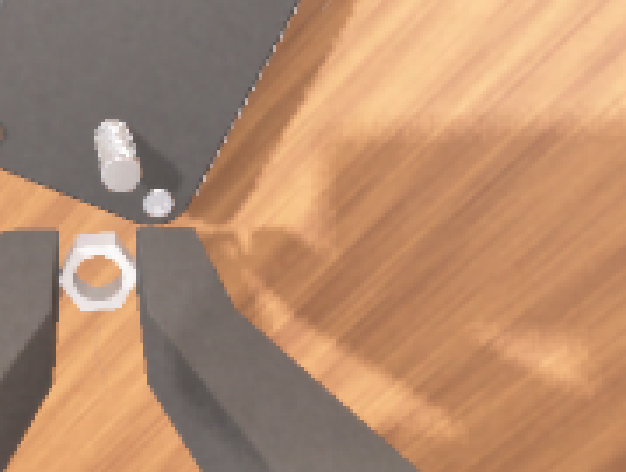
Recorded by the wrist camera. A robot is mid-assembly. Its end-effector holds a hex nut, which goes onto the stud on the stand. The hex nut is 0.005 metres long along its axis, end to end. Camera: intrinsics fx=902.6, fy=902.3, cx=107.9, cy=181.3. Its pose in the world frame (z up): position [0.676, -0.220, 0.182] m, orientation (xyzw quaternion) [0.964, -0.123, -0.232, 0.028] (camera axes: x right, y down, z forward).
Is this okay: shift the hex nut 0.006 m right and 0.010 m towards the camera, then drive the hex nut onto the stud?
Not yet. Swing the hex nut's tail end 3 degrees right and 5 degrees away from the camera, pivoting on its leading end. Then make that move, and slide it straight on.
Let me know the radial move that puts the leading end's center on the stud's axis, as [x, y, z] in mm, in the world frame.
[7.5, 8.9, 0.6]
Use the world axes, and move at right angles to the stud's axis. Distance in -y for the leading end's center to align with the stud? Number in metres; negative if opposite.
-0.009
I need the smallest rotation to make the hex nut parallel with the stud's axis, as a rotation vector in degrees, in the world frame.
[5, 2, -1]
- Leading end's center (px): (98, 263)
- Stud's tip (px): (121, 175)
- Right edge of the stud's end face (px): (141, 171)
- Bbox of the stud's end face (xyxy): [102, 157, 141, 193]
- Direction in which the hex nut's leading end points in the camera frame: [-0.02, -0.31, 0.95]
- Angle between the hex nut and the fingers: 0 degrees
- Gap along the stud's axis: 0.007 m
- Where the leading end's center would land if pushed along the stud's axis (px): (95, 243)
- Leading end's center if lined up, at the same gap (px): (126, 193)
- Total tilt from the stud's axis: 6 degrees
